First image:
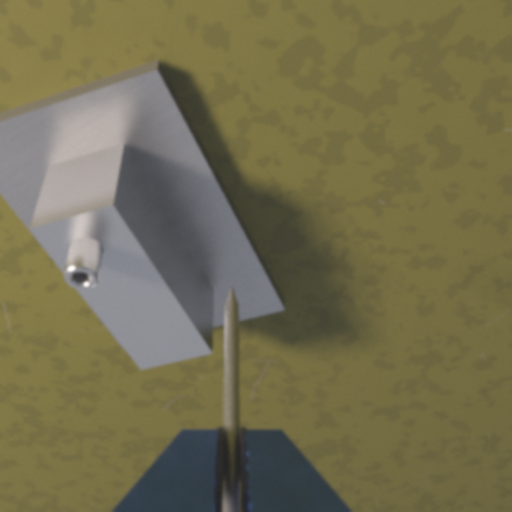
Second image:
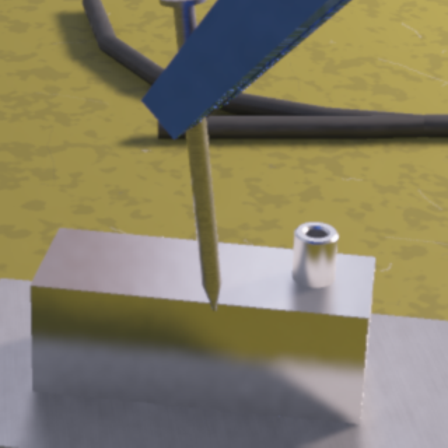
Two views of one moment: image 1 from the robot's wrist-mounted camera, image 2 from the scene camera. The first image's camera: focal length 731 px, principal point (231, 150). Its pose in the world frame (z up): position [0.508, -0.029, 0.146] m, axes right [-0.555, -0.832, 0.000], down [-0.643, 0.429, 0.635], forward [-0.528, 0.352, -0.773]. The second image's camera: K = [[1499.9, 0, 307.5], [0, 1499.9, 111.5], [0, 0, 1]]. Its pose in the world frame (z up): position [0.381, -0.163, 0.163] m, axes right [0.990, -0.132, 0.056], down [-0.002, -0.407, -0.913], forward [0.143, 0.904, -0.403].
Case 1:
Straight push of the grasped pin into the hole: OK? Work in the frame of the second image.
No. Swing the grasped pin's back end 7.1 deg right and 3.4 deg closer to the camera, pivoting on its leading end. Move the grasped pin 16.5 mm right and 30.2 mm farther from the camera. Then guide it straight in.
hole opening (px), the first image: (80, 279)
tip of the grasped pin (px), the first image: (231, 287)
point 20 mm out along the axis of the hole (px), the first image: (65, 353)
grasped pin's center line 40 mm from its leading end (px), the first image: (231, 468)
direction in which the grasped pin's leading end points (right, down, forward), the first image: [0.00, -0.74, 0.68]
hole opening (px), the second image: (316, 231)
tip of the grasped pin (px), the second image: (214, 310)
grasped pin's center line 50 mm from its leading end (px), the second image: (184, 10)
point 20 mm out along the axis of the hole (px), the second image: (323, 130)
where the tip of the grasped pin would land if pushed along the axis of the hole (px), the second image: (214, 316)
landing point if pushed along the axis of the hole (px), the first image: (231, 283)
